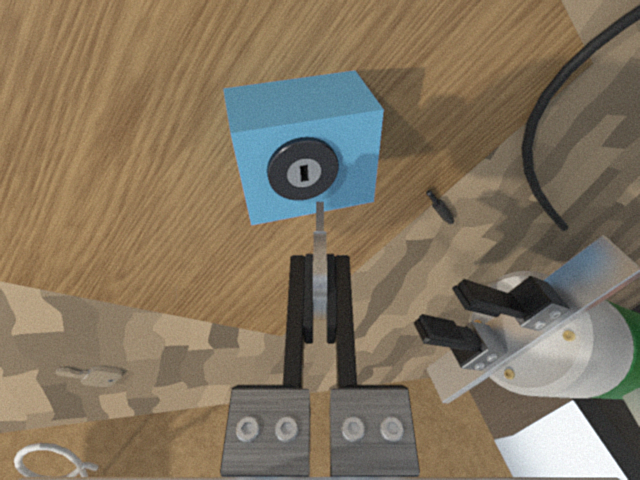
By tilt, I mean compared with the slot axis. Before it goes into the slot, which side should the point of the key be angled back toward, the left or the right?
It should be angled back toward the left.

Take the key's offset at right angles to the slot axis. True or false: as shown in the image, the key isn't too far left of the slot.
True

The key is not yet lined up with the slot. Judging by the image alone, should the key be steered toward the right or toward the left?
Toward the left

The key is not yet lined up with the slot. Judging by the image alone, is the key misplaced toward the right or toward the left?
Toward the right

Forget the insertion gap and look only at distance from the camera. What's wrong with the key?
Too close to the camera.

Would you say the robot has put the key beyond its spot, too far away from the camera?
No

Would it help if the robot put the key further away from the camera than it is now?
Yes
